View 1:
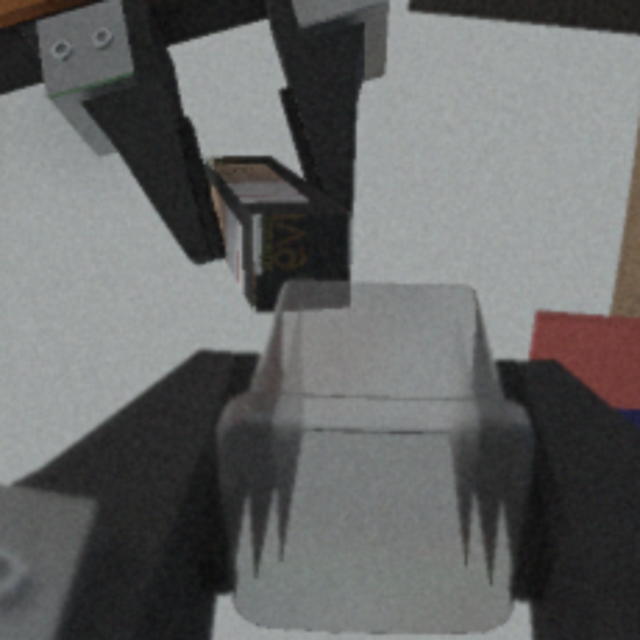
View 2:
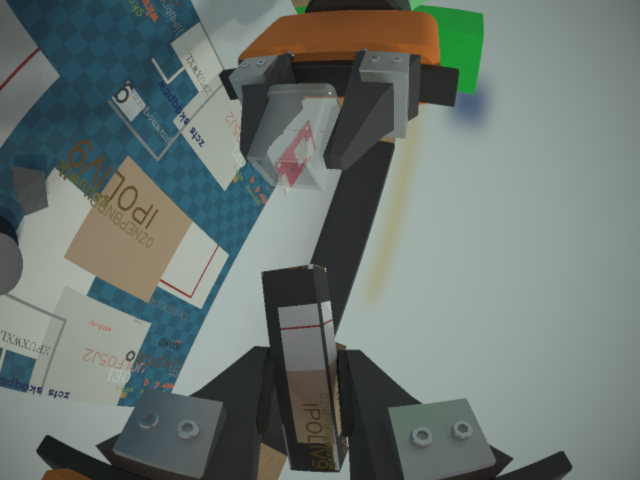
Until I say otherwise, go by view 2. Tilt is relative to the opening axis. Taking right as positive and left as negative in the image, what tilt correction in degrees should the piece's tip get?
20.2°
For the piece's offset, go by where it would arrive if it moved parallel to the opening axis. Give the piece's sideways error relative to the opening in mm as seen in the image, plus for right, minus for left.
+10 mm
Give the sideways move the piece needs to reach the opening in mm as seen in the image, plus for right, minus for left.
-10 mm
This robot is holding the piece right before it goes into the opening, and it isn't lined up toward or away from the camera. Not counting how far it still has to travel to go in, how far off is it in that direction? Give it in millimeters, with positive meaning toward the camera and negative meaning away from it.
+5 mm
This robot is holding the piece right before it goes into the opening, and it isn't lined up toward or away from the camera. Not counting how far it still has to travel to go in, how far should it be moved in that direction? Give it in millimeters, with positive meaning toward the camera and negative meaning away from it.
-5 mm
